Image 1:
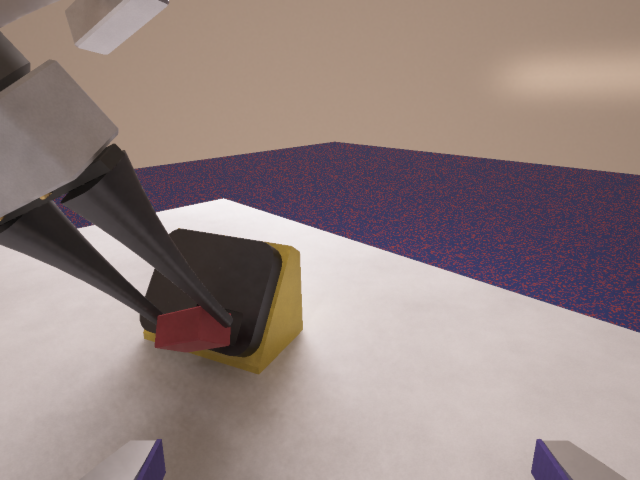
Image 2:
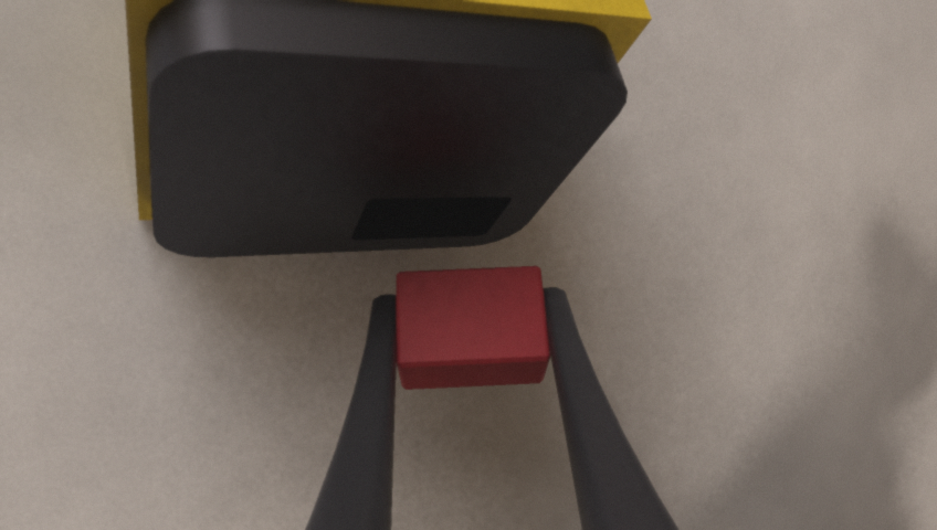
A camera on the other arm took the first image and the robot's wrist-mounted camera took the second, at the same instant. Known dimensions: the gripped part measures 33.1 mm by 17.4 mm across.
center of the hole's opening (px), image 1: (215, 323)
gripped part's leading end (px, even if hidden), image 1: (208, 333)
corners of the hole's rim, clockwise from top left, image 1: (197, 301), (244, 313), (234, 346), (187, 332)
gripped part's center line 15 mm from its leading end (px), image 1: (188, 329)
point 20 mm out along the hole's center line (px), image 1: (194, 318)
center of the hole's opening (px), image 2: (431, 218)
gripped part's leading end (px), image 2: (468, 283)
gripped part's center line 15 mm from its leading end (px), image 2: (471, 342)
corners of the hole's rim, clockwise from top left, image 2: (368, 198), (514, 196), (484, 235), (349, 240)
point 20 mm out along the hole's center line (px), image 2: (448, 297)
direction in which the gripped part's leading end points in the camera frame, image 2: [-0.05, -0.89, 0.45]
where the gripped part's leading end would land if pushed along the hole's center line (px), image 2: (455, 229)
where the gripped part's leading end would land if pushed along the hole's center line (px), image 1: (223, 336)
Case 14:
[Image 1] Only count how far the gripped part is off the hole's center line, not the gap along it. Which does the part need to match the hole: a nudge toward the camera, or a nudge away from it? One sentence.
It needs a nudge away from the camera.
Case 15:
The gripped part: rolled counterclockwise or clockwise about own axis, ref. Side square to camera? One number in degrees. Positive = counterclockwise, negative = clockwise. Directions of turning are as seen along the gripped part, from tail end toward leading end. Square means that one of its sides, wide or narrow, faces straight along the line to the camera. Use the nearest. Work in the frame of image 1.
16
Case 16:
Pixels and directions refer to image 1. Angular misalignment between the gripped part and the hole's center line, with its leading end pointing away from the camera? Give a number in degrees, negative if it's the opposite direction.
-10
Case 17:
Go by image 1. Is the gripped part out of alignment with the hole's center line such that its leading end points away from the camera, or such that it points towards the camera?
towards
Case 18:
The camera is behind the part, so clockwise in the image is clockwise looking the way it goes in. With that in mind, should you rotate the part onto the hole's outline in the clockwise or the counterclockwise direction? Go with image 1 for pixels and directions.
Rotate it in the clockwise direction.
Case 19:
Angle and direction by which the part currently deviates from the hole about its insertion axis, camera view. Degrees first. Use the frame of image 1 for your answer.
19° counterclockwise
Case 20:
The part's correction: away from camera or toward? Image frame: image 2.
Toward the camera.
